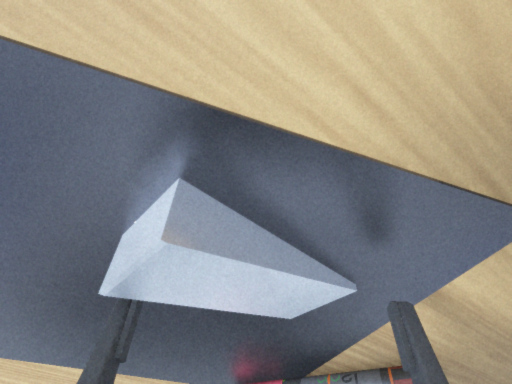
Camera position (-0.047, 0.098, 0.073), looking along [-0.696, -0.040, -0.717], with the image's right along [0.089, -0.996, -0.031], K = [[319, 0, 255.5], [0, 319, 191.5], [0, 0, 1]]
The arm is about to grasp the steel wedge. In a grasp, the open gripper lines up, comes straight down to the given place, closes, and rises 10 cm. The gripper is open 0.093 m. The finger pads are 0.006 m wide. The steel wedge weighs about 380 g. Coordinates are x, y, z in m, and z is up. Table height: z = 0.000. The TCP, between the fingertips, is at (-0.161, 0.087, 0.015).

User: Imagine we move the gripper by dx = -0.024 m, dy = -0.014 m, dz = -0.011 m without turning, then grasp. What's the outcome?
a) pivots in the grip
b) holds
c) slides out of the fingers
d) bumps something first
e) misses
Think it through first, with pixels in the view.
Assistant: Open fingertips: (187, 302) and (392, 307)
Their height above the table: 0.004 m
Way in: clear.
The fingers overlap it by 0.005 m from their tips.
They meet a corner or a slope.
That's too steep for friction to hold.
Answer: c
